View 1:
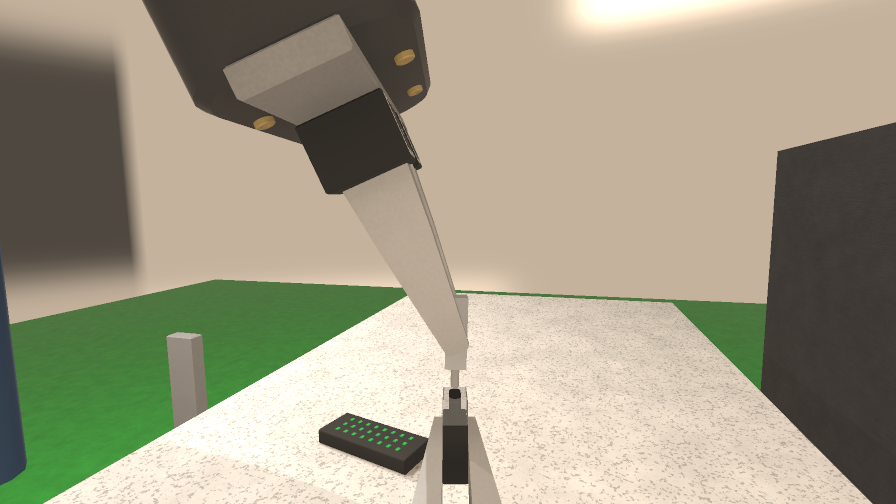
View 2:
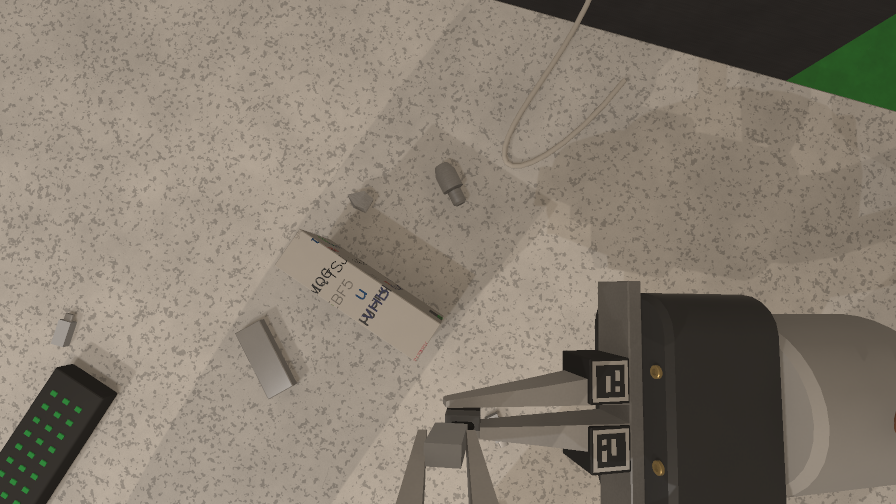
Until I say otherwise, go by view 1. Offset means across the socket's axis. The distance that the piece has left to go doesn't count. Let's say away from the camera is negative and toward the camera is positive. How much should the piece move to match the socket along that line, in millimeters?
+2.9 mm
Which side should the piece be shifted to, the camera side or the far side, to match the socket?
The camera side, 2.9 mm.
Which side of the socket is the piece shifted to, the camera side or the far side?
The far side, 2.9 mm.
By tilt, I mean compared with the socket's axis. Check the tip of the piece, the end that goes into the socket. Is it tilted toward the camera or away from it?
Toward the camera
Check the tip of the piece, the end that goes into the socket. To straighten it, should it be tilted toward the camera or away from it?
Away from it
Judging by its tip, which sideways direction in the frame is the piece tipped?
Left
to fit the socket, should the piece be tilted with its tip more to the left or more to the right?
right
